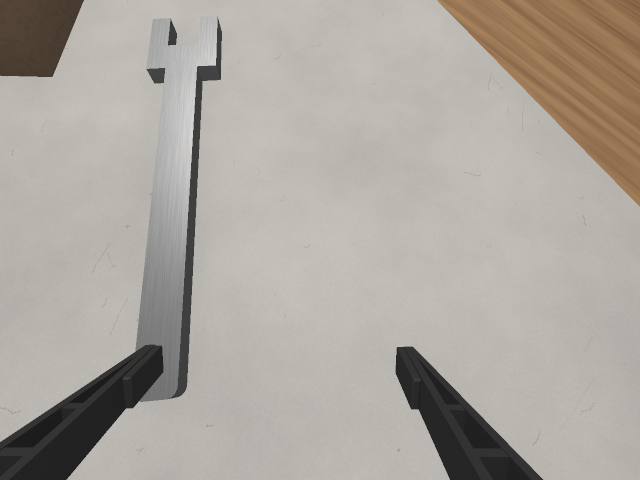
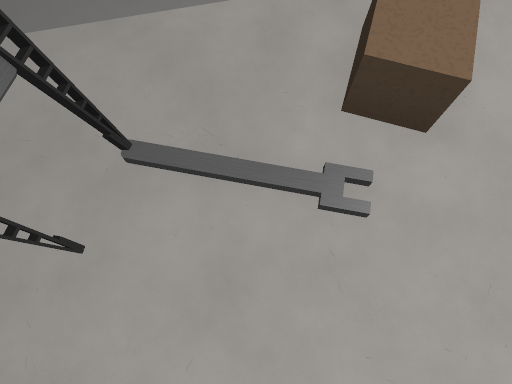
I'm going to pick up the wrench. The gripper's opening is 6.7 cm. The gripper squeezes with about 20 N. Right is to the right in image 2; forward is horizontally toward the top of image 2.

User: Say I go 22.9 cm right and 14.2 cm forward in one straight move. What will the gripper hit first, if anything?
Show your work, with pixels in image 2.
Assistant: Path of the gripper's tip: (104, 195) to (425, 26)
Height above the table: 2.8 cm to 2.8 cm
After 19.8 cm, a finger hits the box at (365, 28).
Answer: The box
